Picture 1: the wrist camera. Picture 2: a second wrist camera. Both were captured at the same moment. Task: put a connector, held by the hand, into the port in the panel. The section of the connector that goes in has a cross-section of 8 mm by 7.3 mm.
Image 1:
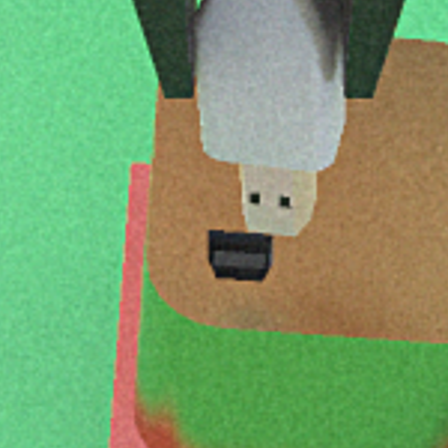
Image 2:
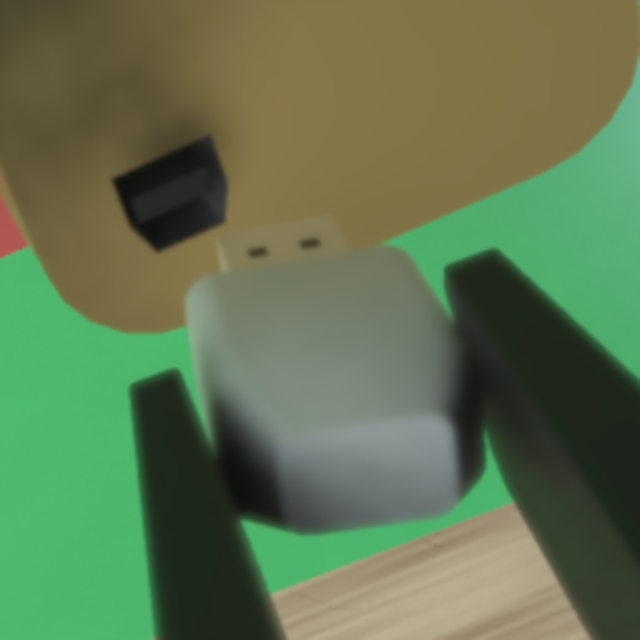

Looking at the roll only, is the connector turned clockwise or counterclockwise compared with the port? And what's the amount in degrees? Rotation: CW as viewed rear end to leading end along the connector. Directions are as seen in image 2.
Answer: clockwise, 12°
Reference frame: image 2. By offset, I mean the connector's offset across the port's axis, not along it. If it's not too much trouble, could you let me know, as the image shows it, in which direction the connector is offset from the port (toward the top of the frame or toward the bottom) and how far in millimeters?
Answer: Toward the bottom of the frame, 1.3 mm
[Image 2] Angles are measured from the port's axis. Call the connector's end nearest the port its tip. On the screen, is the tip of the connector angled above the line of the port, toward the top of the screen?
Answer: No
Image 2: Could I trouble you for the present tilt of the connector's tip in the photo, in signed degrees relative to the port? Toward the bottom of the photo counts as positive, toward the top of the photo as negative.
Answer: +2°
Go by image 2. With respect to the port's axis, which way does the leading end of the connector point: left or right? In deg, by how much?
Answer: right, 11°
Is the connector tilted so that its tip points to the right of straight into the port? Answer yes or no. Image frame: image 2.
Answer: yes
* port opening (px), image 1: [240, 255]
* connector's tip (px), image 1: [277, 213]
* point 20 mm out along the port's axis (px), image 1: [257, 151]
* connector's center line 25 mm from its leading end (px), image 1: [269, 47]
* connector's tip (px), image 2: [278, 270]
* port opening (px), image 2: [175, 197]
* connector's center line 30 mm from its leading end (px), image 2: [349, 434]
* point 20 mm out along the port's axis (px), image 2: [254, 291]
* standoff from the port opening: 12.7 mm
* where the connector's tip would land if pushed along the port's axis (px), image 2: [226, 213]
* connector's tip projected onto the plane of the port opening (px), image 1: [265, 277]
